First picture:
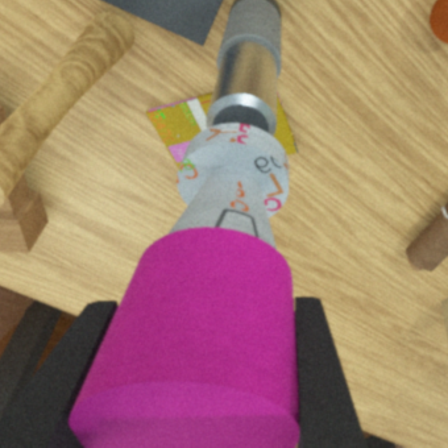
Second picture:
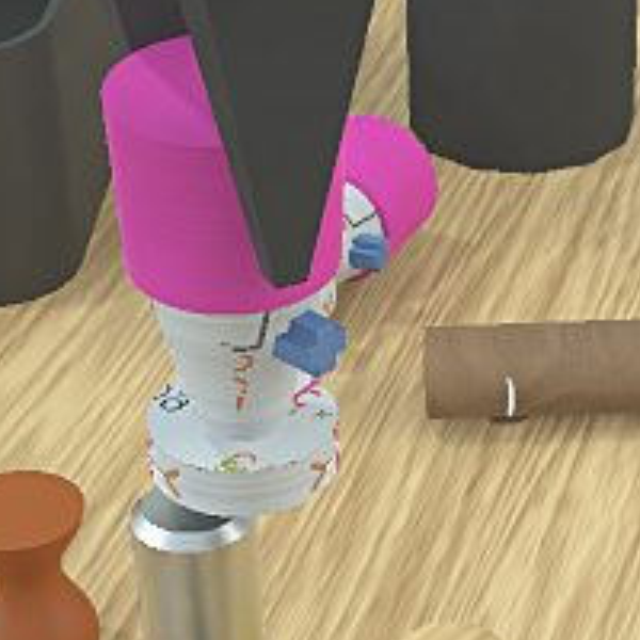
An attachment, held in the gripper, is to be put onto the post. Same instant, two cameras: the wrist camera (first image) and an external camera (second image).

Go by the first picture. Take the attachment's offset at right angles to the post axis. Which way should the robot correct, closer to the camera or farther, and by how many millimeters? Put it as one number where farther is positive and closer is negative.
-8.7 mm
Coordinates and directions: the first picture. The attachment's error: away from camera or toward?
Away from the camera.
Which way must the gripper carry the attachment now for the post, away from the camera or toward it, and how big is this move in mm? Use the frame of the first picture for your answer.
Toward the camera, 8.7 mm.
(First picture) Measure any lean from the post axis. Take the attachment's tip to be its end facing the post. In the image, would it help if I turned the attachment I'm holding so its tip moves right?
No
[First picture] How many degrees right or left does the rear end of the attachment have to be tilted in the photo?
2.0° right.
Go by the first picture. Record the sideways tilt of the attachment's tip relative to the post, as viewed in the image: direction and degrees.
Right, 2.0°
